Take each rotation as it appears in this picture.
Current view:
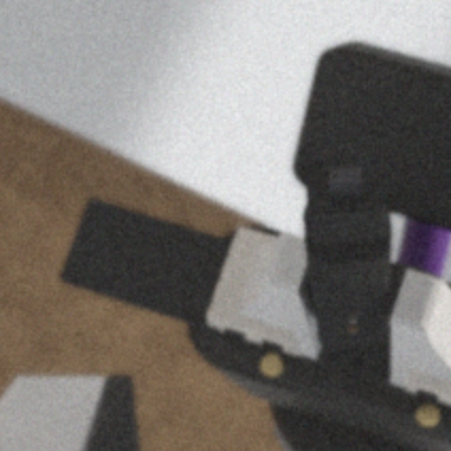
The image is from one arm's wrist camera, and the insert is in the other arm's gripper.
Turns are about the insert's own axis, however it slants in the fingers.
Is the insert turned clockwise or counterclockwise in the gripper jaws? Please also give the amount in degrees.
24° counterclockwise
